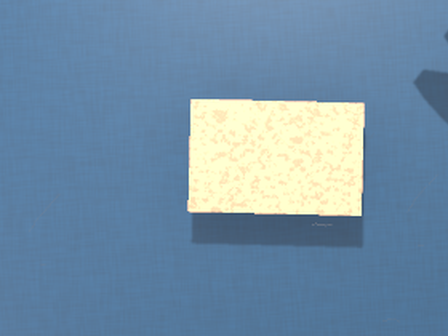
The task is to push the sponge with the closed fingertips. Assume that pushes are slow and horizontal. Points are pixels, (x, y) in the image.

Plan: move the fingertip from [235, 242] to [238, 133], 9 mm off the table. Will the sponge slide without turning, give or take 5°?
No

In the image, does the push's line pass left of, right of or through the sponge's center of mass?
Left of it

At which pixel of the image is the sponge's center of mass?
[276, 155]
